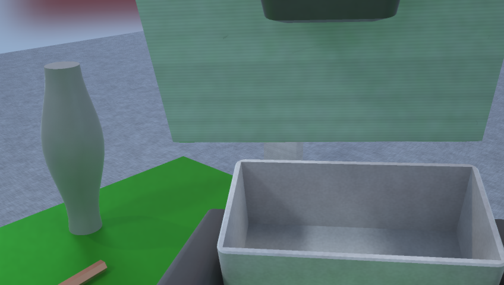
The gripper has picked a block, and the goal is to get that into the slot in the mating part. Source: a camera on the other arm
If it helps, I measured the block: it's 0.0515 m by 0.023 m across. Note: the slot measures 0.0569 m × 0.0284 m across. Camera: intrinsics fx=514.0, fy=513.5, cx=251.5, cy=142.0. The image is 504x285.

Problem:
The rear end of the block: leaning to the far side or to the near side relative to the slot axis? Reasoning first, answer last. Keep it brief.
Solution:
Leading end at (321,104)
10 mm back along its center line: (320,58)
If it were straight, that would be at (321,56)
The difference has a component of 1.5 px to the near side
At about 2.86 px/mm, that's 1.5 / 2.86 = 0.5 mm
Its rear end leans asin(0.5 / 10) = 3° that way, so its leading end points to the far side
So: near side
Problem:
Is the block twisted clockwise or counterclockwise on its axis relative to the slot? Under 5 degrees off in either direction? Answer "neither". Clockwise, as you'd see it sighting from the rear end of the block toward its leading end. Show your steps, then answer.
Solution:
Across its leading end, its midline runs from (191,105) to (461,102)
Matched to the slot, that would run from (191,104) to (461,103)
So it's rolled about 1° counterclockwise
So: neither
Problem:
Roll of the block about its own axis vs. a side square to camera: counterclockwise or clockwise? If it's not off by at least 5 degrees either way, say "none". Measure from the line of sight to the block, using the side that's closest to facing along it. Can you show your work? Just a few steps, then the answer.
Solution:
Across its leading end, its midline runs from (191,105) to (461,102)
Square to the camera, that would run from (191,106) to (461,101)
So it's rolled about 1° clockwise
So: none
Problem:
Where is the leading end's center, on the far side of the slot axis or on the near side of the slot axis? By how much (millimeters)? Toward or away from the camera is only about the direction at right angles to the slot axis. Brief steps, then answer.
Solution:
Leading end at (321,104), slot at (354,204)
Gap along the axis ≈ 31.4 mm
Pushed straight in, it lands at (320,220)
Its miss has a component of 17.3 px to the near side
Scale that way ≈ 3.2 px/mm
Offset = 17.3 / 3.2 = 5.4 mm
So: 5.4 mm to the near side
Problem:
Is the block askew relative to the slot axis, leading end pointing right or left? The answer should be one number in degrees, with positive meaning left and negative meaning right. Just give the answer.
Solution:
-1
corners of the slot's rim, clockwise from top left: (241,161), (472,166), (501,260), (222,247)
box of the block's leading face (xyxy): [179, 69, 474, 142]
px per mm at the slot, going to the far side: 3.1
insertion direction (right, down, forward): [0.08, 0.78, 0.62]
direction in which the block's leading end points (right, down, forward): [0.10, 0.75, 0.66]
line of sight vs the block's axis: 53 degrees
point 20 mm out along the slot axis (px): (358,136)
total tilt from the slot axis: 3 degrees
